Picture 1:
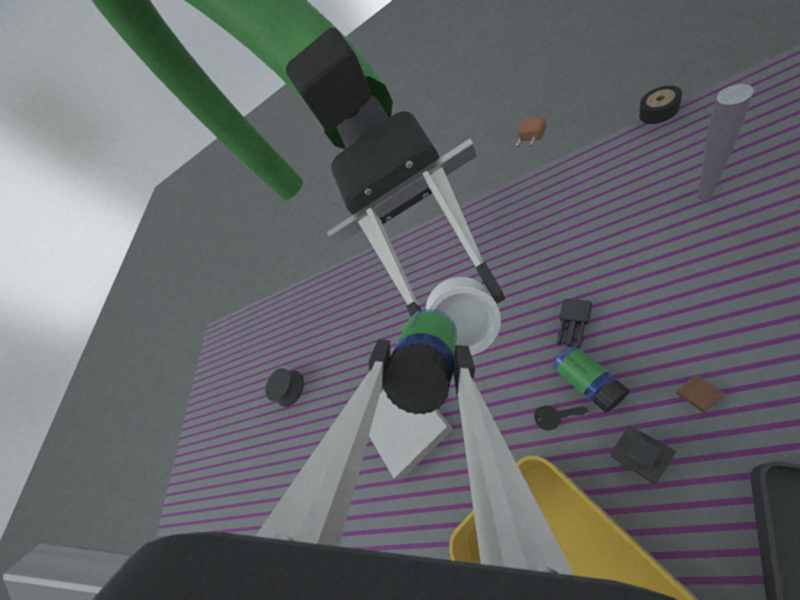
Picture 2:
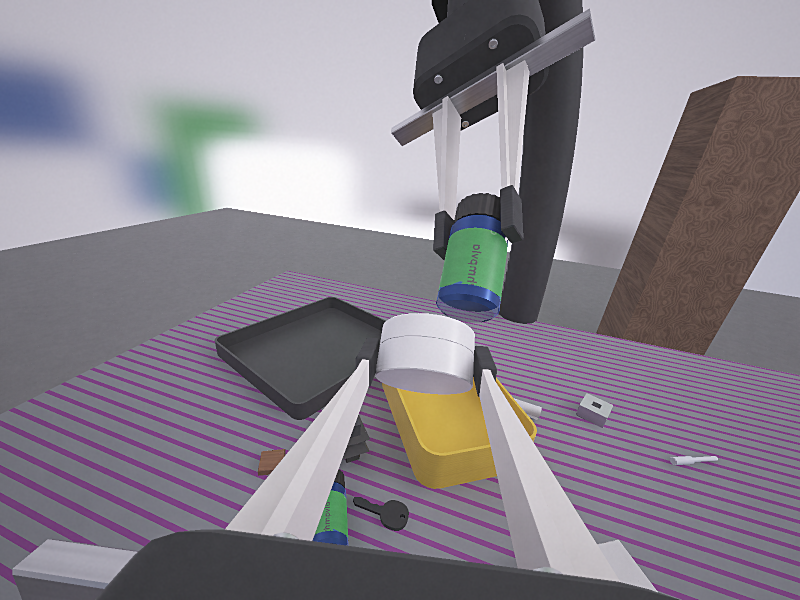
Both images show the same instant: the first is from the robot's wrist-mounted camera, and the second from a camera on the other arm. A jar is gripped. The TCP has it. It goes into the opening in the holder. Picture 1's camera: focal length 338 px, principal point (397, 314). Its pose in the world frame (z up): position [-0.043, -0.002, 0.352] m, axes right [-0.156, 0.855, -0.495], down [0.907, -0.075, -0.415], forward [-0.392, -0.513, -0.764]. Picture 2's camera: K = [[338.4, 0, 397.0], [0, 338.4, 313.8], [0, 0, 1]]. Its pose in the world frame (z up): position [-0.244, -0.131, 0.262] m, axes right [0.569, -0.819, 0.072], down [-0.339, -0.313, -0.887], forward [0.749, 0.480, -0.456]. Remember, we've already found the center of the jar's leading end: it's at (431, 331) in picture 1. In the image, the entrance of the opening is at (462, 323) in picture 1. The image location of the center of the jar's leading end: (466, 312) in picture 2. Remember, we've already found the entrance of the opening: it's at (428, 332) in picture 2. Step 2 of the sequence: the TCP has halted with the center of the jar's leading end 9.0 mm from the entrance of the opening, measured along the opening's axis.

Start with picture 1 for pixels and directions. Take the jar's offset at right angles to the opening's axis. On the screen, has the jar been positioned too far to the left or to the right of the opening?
It has been positioned too far to the left.
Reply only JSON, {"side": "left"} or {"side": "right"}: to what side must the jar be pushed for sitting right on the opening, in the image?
{"side": "right"}
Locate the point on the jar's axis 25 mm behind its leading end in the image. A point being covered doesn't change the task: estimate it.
(425, 351)
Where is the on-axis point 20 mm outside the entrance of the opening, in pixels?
(465, 337)
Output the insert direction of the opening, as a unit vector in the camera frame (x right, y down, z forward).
[0.10, -0.34, 0.94]
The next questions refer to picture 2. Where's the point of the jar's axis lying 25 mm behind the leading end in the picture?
(474, 264)
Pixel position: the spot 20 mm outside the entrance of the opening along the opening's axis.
(431, 295)
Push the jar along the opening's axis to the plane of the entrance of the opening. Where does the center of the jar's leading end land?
(465, 330)
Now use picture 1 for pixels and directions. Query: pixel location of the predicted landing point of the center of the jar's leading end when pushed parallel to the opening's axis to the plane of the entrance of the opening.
(431, 325)
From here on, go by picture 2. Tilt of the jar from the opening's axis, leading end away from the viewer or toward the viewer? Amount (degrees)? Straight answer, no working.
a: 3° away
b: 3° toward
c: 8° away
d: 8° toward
a
